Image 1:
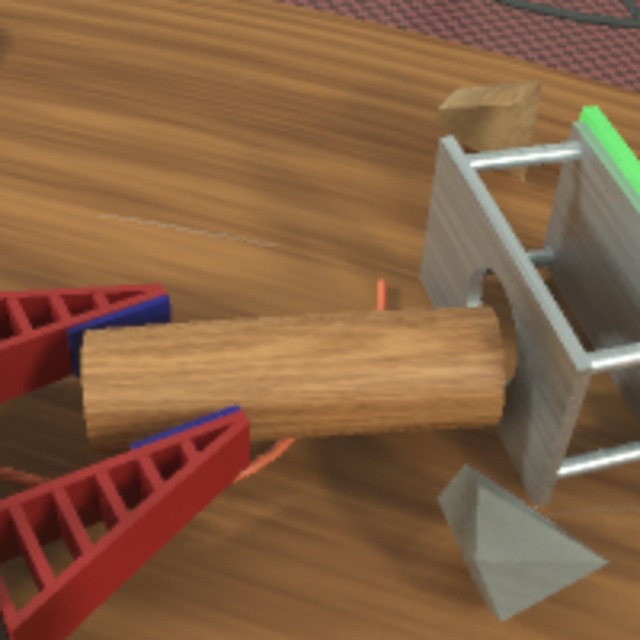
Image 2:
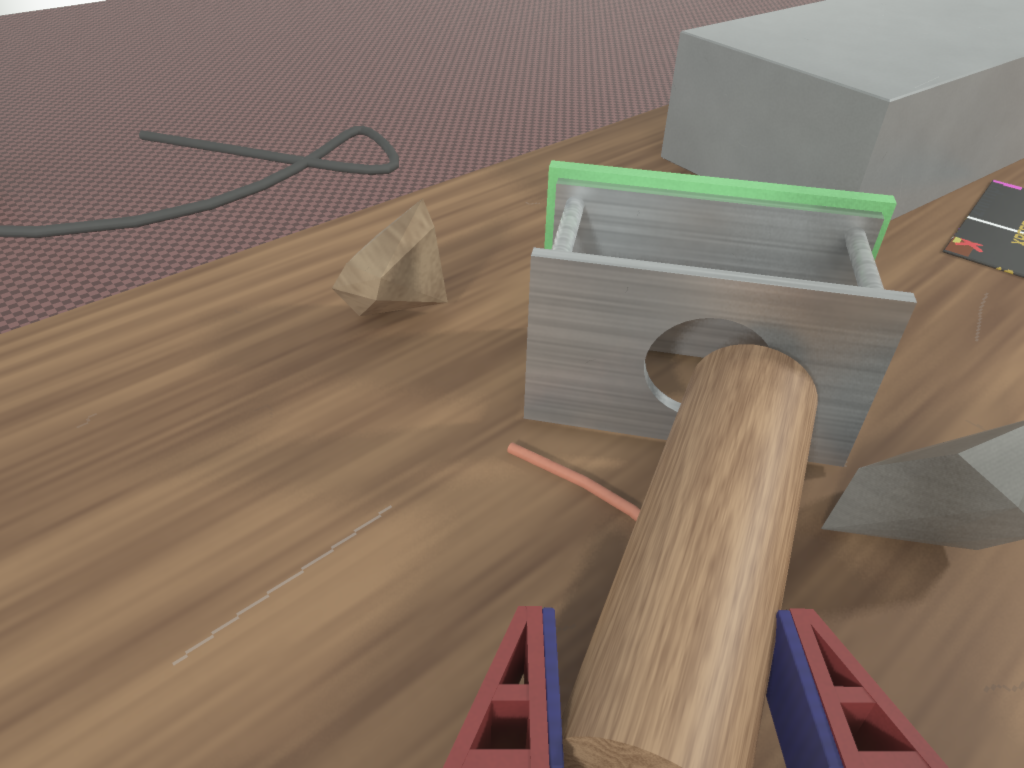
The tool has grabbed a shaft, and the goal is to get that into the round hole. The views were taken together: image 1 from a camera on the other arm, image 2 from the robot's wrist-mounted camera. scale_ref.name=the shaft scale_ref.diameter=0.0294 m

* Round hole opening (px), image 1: (491, 325)
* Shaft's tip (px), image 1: (491, 365)
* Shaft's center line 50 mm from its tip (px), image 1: (285, 377)
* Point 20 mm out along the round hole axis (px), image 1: (415, 340)
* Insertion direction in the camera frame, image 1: [0.94, -0.23, 0.25]
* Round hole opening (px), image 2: (707, 370)
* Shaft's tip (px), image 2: (751, 395)
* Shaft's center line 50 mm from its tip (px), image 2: (706, 555)
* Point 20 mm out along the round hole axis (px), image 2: (708, 425)
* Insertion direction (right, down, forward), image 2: [0.20, -0.63, 0.75]
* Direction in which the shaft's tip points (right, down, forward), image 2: [0.39, -0.61, 0.69]
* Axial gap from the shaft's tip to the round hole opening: 4.1 mm
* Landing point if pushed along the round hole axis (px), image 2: (750, 384)
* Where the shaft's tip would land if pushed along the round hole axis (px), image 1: (506, 362)
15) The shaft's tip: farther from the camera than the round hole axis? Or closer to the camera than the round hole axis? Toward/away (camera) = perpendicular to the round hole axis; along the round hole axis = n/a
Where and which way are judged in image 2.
Farther
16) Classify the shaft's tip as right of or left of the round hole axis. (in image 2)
Right
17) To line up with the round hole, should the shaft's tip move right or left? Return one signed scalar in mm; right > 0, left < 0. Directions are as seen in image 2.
-9.8
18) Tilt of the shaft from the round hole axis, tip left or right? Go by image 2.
Right
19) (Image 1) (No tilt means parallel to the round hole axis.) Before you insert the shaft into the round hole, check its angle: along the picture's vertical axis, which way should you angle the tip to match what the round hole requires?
Up
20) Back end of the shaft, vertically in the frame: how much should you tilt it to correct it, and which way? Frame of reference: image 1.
8°, down
